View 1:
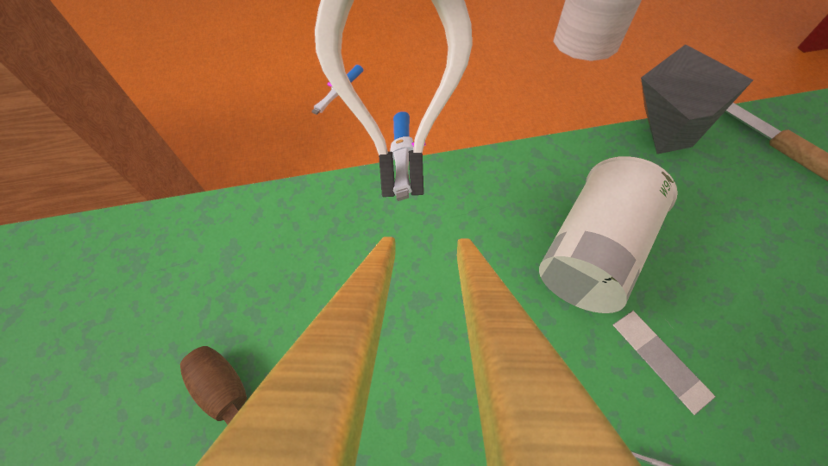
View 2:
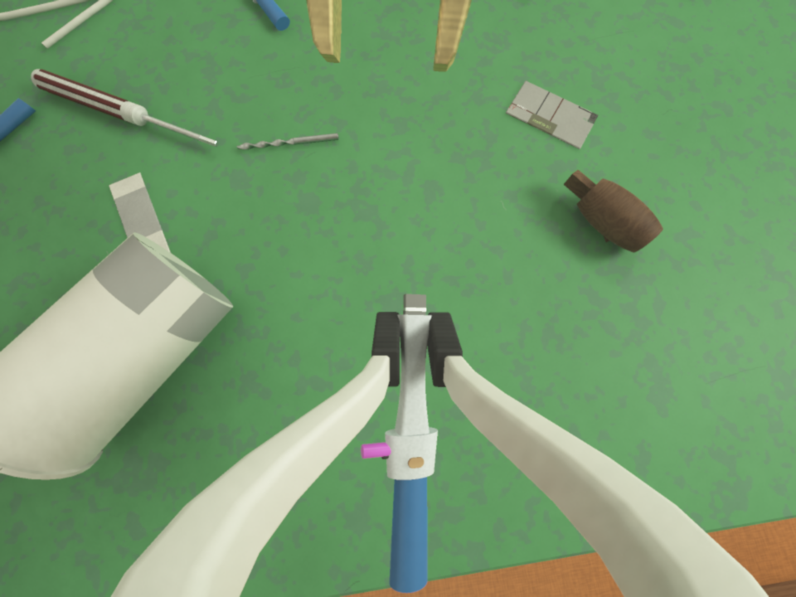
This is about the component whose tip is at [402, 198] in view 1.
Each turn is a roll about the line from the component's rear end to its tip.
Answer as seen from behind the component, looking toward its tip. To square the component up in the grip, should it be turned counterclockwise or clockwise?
counterclockwise

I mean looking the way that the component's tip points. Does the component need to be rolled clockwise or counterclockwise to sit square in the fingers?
counterclockwise

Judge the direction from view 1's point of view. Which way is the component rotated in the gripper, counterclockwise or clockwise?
counterclockwise

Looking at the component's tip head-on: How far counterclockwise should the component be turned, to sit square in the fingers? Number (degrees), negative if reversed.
-18
